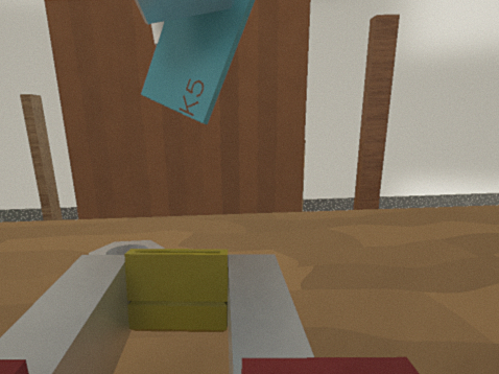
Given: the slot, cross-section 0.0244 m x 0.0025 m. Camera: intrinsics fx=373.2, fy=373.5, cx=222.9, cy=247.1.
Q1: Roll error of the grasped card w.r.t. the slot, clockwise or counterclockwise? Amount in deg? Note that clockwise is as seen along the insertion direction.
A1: 32° clockwise

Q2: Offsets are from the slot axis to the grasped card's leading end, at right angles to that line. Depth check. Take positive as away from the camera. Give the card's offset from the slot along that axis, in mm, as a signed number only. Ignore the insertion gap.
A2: +4.0

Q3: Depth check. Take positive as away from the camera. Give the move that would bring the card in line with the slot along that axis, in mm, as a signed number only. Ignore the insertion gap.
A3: -4.0

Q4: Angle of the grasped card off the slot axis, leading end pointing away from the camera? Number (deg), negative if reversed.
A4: 9

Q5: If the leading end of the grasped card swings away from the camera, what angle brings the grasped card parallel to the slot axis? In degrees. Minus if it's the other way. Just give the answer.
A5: -9
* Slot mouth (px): (177, 251)
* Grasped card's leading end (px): (172, 109)
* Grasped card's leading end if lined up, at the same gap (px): (173, 107)
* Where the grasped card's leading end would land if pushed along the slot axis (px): (176, 248)
